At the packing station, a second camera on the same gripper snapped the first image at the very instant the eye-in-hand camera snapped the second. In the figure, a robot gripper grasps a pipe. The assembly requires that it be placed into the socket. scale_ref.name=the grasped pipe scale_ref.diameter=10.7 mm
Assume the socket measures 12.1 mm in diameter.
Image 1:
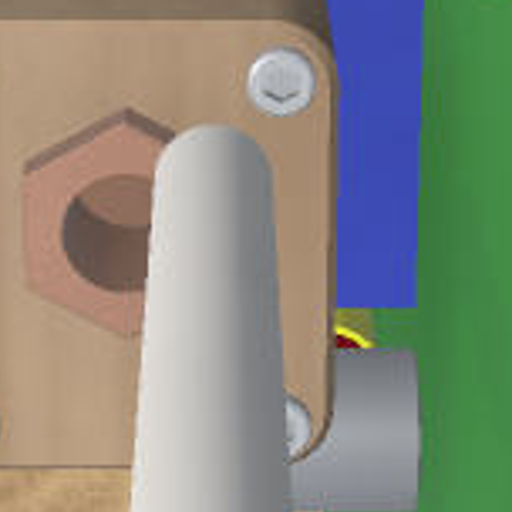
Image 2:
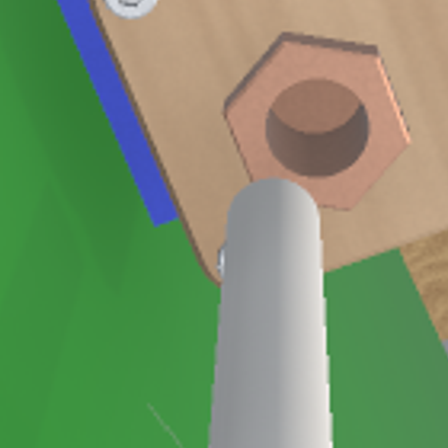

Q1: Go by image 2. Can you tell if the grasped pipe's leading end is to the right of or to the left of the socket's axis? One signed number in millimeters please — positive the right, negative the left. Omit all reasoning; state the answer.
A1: -5
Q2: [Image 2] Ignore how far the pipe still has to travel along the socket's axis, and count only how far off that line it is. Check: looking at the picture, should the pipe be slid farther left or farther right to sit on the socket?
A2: Farther right
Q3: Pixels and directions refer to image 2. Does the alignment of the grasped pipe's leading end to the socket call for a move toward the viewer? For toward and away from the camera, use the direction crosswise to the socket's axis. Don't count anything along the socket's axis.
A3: yes
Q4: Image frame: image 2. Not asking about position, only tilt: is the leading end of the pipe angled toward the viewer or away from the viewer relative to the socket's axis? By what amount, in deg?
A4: 0 degrees
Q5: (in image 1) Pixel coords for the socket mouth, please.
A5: x=125, y=234
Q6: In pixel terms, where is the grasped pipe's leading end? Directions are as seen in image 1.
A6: x=213, y=179
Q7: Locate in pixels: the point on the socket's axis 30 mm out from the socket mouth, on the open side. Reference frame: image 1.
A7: x=111, y=373
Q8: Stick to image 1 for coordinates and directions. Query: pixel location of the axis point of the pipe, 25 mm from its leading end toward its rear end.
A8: x=212, y=289
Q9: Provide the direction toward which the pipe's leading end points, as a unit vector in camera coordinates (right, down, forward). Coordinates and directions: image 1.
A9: [-0.02, -0.30, 0.95]
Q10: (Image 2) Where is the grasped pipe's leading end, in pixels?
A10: x=273, y=221
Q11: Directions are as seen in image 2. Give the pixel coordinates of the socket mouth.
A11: x=317, y=128
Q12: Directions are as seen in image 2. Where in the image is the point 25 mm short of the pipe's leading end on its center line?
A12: x=272, y=309
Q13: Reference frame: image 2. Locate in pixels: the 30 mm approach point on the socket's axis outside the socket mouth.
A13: x=322, y=221
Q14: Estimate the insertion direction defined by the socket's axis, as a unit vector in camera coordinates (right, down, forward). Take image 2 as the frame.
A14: [-0.02, -0.30, 0.95]
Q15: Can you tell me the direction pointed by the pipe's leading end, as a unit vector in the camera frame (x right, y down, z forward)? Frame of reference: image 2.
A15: [-0.02, -0.30, 0.95]
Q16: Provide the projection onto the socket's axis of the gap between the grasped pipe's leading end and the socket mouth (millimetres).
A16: 5
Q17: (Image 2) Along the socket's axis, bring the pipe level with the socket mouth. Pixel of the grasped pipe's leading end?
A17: x=273, y=207
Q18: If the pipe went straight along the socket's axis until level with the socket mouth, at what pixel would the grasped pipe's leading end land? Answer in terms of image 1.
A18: x=213, y=161
